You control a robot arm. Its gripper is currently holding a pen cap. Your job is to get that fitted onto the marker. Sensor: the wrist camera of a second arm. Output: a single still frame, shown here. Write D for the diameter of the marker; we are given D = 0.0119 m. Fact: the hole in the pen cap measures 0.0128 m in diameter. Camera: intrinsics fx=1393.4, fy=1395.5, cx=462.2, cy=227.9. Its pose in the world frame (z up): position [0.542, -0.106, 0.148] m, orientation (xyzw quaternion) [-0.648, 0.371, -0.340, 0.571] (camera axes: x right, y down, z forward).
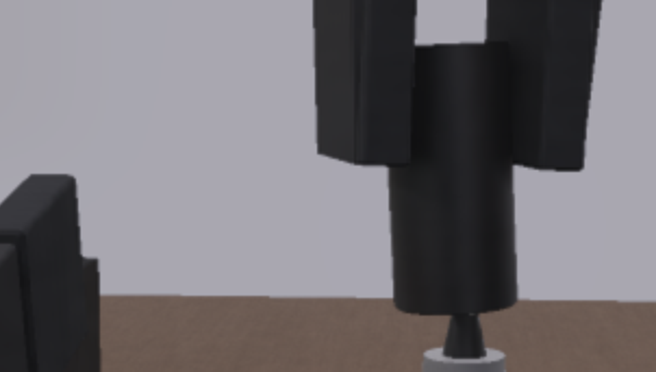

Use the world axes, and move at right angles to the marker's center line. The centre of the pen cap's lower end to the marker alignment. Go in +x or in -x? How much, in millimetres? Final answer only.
+x, 6.9 mm

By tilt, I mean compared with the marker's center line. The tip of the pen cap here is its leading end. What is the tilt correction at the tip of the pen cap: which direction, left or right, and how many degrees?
Left, 3°

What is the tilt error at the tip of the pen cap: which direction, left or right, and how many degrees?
Right, 3°

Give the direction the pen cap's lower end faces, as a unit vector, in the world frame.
[0.04, -0.05, -1.00]

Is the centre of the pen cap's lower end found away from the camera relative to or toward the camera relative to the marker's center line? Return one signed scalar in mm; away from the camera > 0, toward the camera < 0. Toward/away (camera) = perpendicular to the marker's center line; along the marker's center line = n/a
-7.2

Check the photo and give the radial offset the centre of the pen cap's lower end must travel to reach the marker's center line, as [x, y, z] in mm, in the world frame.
[6.9, 2.5, 0.0]

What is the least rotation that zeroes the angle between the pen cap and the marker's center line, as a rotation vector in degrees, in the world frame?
[3, 2, 0]
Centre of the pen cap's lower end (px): (456, 304)
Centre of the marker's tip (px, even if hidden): (465, 313)
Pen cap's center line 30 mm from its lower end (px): (446, 64)
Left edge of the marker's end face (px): (451, 312)
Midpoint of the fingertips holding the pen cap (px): (446, 162)
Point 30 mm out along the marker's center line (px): (468, 83)
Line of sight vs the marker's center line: 80 degrees
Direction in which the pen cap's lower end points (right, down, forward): [0.04, 0.99, 0.12]
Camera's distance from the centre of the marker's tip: 18.3 cm
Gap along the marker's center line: 2.4 mm
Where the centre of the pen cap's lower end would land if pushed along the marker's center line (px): (455, 323)
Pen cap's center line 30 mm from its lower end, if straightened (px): (459, 64)
